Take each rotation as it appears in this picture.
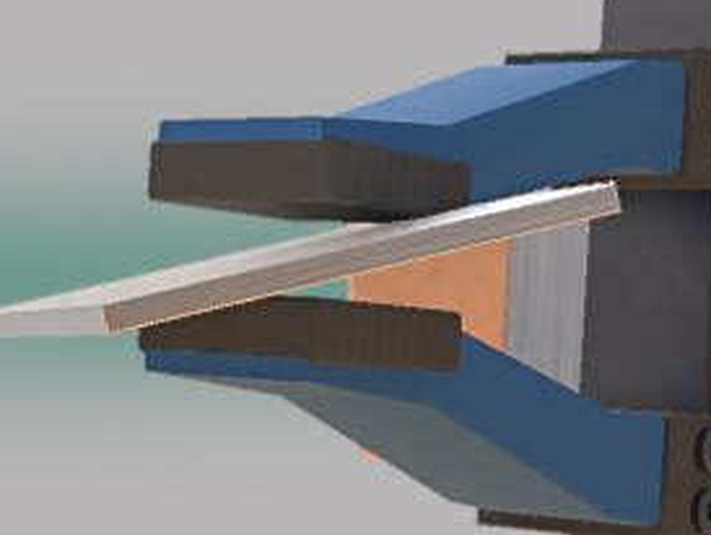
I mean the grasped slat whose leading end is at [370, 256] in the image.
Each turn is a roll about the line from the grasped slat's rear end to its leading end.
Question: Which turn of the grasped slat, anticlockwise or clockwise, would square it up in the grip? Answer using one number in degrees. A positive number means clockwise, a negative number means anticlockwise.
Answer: 17
